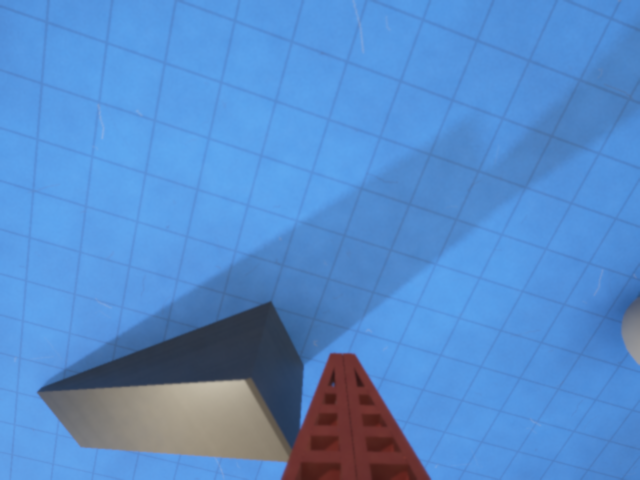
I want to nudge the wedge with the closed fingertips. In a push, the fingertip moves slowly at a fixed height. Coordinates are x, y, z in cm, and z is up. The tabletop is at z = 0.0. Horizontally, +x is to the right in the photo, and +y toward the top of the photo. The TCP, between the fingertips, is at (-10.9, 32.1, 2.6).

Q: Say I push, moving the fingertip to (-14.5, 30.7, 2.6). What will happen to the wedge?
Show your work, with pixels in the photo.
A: The push goes from (342, 359) to (238, 392).
In the photo, it goes mostly left.
The center of mass is at (192, 390). Projected to the push's height, it's at (182, 411).
The push's line passes through the center of mass.
Pushing left, through the center of mass, slides it with almost no turn.
Answer: It slides along with almost no turn.

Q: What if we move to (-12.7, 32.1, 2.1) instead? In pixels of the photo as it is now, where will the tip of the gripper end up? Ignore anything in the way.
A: (289, 350)

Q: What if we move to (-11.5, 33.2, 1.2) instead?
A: (323, 307)

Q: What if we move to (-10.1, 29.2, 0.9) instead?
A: (358, 392)

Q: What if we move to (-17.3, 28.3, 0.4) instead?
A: (189, 401)
